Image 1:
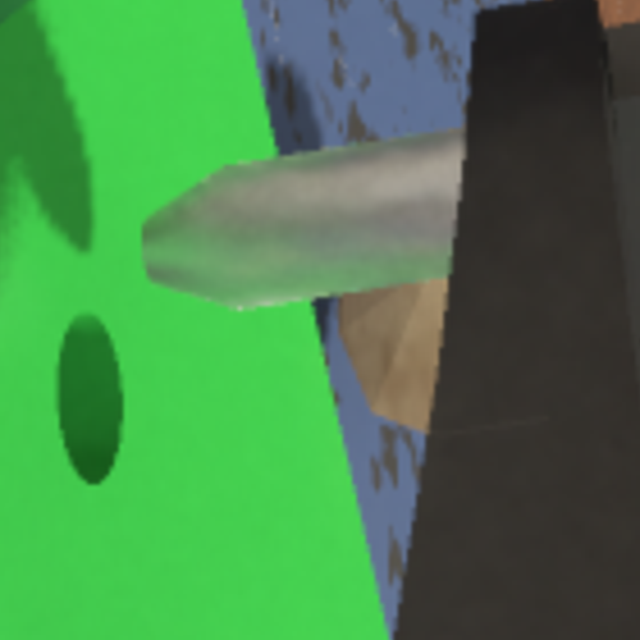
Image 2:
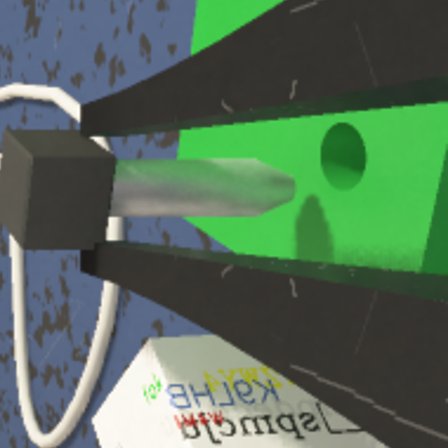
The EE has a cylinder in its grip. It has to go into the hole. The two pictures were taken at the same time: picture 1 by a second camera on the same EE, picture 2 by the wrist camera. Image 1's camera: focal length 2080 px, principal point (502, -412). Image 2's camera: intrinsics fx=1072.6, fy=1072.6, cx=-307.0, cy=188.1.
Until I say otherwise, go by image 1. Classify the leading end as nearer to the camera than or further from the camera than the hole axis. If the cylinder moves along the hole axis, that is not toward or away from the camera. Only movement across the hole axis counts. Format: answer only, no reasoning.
further
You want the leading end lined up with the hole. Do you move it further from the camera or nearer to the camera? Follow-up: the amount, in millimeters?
nearer, 3 mm
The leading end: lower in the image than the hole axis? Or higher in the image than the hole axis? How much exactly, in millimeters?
higher, 9 mm
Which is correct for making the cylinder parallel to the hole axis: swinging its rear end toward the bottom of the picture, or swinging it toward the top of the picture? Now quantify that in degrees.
0°
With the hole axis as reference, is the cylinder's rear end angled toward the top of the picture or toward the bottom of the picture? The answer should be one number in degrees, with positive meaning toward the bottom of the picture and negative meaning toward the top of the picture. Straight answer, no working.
0
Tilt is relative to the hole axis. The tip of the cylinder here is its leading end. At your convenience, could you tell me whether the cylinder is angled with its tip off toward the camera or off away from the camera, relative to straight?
Toward
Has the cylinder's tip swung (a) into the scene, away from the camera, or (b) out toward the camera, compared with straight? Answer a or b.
b
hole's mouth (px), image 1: (91, 397)
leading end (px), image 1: (151, 250)
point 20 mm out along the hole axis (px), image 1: (383, 355)
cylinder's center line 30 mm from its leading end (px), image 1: (586, 180)
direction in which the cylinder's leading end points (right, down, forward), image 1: [-0.98, 0.18, 0.08]
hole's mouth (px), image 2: (342, 156)
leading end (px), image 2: (288, 188)
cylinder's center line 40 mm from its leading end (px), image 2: (40, 188)
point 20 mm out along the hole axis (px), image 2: (217, 162)
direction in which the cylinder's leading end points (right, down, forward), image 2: [1.00, 0.00, 0.00]
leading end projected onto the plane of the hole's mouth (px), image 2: (311, 187)
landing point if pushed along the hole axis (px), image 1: (96, 258)
